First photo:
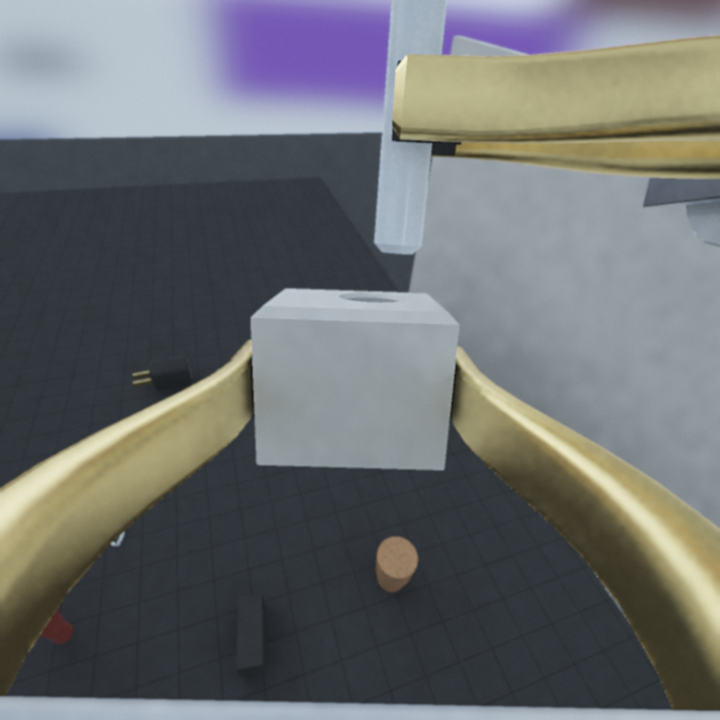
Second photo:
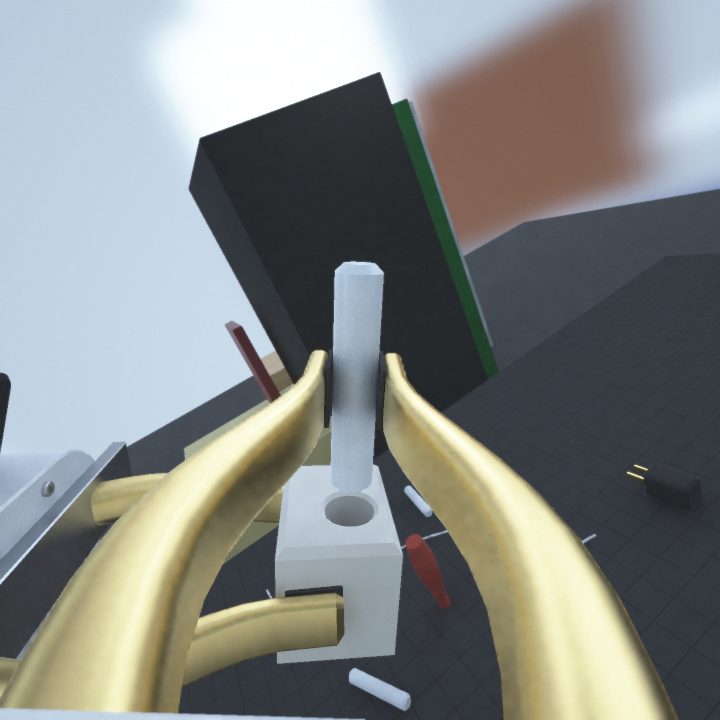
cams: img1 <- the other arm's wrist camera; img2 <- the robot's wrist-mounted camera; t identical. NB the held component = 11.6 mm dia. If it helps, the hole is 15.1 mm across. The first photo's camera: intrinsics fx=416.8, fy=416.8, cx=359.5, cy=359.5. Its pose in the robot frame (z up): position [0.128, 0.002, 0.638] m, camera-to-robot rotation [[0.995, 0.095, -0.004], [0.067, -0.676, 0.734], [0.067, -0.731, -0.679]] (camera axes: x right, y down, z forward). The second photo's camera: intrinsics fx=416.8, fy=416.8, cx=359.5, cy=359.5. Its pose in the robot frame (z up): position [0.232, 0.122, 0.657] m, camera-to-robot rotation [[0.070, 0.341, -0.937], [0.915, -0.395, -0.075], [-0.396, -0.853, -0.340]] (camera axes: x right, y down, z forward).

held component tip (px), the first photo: [397, 252]
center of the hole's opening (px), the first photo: [372, 297]
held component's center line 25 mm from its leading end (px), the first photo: [406, 142]
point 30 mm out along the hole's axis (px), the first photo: [378, 171]
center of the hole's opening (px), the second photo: [349, 507]
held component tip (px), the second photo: [350, 485]
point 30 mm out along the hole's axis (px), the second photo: [353, 416]
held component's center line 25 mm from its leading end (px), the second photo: [354, 404]
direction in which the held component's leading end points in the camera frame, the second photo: [-0.04, 0.95, 0.32]
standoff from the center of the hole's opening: 11.4 mm
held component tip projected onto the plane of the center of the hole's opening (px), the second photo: [349, 519]
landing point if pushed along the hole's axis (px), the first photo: [394, 298]
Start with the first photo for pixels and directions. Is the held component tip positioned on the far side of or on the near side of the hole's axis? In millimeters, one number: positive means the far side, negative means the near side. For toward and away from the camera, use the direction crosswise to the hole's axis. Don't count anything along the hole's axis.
-0.1
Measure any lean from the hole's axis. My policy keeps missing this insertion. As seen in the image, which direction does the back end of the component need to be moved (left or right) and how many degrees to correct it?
Left, 2 degrees
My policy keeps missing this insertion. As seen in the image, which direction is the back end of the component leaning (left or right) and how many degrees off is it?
Right, 2 degrees
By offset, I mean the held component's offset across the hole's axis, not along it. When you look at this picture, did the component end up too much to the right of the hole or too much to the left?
right
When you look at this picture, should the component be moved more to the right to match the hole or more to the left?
left
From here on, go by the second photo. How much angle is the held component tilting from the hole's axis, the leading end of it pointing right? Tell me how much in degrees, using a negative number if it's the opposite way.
0
